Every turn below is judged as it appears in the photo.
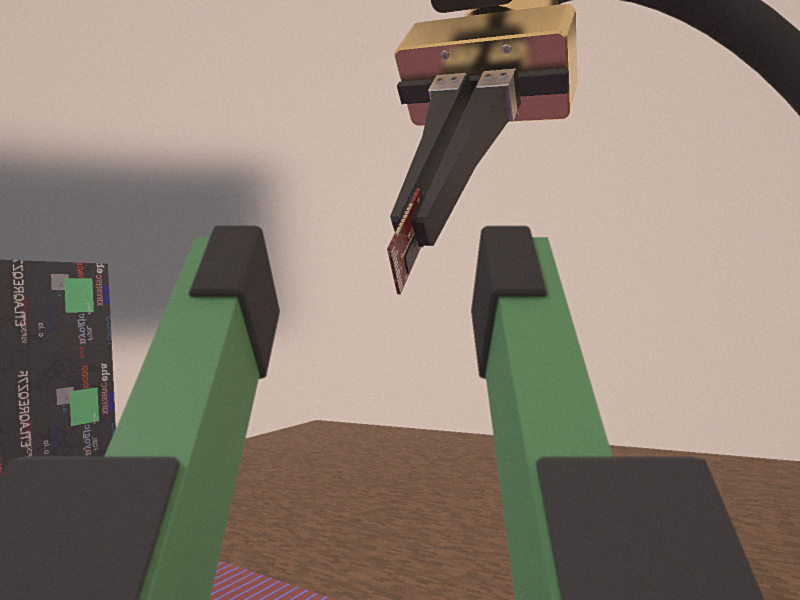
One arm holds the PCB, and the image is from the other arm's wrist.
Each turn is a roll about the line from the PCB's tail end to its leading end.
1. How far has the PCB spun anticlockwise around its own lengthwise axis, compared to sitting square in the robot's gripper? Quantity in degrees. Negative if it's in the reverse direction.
-6
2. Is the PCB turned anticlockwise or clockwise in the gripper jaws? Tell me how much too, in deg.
6° clockwise
